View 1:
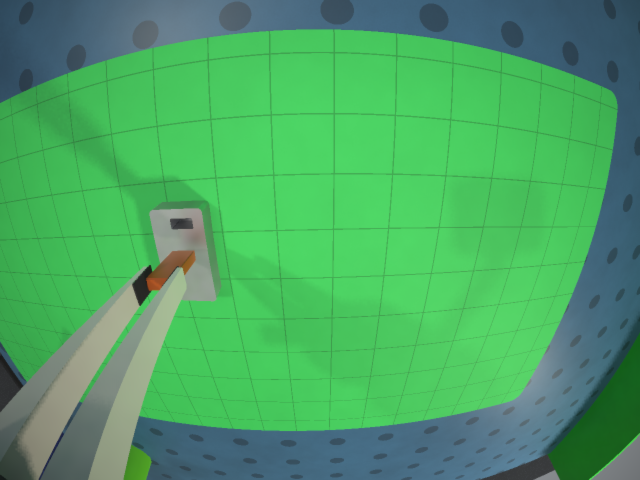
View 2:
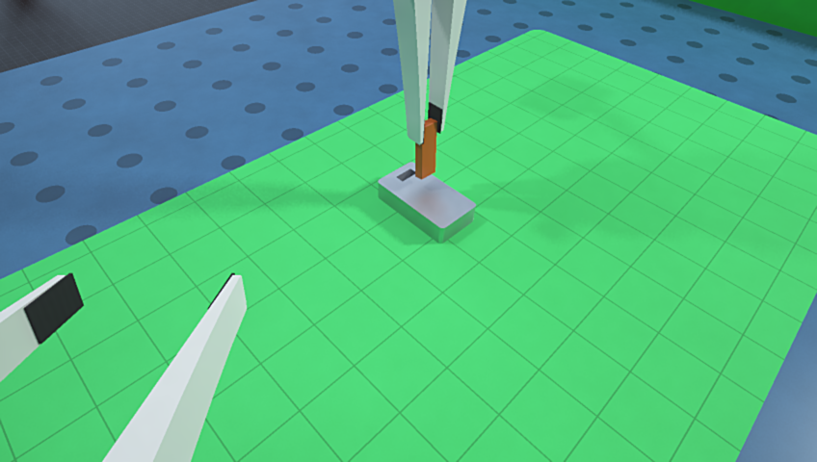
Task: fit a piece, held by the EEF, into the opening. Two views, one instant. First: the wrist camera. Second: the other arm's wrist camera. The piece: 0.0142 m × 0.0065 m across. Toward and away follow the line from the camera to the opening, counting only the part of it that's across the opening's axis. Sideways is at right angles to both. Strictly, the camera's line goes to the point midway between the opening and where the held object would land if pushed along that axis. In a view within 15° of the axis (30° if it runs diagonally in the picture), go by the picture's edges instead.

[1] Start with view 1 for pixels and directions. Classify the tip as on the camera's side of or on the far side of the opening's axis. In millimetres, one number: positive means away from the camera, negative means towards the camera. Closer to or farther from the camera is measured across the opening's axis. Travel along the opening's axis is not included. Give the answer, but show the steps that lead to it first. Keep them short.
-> View 1: tip at (184, 255), opening at (181, 223)
View 2: tip at (425, 174), opening at (406, 174)
Let g be the gap along the axis, d the offset away from view 1's camera, and s the offset to the right in view 1
s ≈ 12.9 mm
In view 1 it looks 12.2 mm out along the axis: 0.52 g + 0.85 d - 0.06 s = 12.2
In view 2 it looks 0.7 mm out along the axis: 0.78 g - 0.63 d - 0.01 s = 0.7
Solving: g = 9.0 mm, d = 9.8 mm
Answer: 9.8
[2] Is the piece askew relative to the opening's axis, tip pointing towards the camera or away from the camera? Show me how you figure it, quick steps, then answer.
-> If it were straight, the piece would be seen about 35° from end-on
It's seen about 28° from end-on
Its tail end leans 35 - 28 = 7° towards the camera, so its tip points away from the camera
Answer: away
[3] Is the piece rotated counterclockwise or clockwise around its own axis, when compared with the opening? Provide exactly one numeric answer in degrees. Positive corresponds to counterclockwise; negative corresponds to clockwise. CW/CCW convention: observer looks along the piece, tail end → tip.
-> 0
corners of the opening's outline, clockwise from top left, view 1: (169, 218), (191, 218), (193, 228), (171, 229)
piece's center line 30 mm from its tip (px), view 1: (165, 277)
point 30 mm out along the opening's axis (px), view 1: (160, 246)
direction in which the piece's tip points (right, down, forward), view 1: [-0.09, -0.31, 0.95]
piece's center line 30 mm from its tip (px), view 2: (426, 134)
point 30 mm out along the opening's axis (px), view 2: (408, 139)
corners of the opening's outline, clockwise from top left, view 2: (395, 177), (410, 168), (417, 172), (402, 181)
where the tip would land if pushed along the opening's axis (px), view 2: (424, 184)
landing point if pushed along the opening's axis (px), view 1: (189, 248)
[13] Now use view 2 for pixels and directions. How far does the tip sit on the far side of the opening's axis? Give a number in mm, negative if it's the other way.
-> -9.5
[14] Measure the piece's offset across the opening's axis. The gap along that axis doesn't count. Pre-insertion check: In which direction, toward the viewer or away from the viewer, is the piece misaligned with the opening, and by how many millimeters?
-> Toward the viewer, 9.5 mm
